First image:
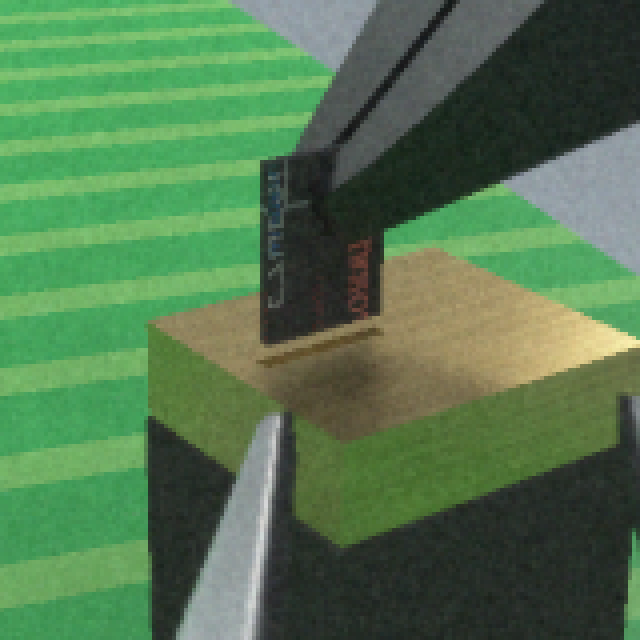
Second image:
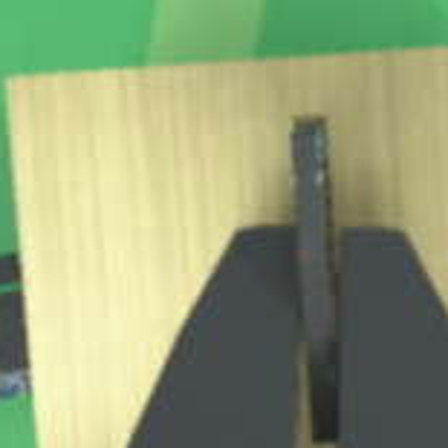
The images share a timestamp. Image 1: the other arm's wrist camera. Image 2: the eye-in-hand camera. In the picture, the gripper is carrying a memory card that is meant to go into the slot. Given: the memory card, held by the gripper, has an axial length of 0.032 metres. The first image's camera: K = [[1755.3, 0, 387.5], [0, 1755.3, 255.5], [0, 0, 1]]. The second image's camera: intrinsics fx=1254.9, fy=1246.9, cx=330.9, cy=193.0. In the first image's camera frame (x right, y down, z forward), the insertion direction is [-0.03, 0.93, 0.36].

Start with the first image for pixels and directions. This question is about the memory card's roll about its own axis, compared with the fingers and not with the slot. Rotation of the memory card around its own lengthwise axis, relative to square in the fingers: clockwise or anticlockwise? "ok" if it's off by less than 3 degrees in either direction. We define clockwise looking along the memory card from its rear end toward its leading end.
anticlockwise

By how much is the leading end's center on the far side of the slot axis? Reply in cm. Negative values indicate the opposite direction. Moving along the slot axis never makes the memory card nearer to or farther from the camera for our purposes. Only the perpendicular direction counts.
0.0

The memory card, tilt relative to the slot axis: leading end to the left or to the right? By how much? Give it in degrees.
0 degrees

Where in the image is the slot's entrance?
[322, 346]

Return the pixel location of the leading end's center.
[322, 328]

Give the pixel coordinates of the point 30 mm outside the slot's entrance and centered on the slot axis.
[325, 179]

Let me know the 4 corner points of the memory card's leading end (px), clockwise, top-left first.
[260, 343], [374, 311], [381, 315], [267, 347]

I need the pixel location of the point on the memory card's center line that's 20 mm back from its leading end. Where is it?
[323, 218]

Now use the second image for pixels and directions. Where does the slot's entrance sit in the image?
[317, 236]

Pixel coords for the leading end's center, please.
[319, 240]

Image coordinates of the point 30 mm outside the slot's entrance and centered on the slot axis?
[312, 281]

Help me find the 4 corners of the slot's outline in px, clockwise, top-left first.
[292, 116], [325, 114], [342, 355], [309, 357]

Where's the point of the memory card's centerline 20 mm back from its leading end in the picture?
[316, 268]

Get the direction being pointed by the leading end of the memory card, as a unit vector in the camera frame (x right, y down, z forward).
[0.00, -0.08, 1.00]

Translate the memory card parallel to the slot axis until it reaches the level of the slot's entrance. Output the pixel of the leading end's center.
[319, 236]

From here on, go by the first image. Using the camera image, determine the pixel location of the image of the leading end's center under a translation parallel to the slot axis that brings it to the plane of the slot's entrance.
[322, 346]

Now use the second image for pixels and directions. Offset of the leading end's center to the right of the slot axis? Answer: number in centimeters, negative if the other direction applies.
0.0
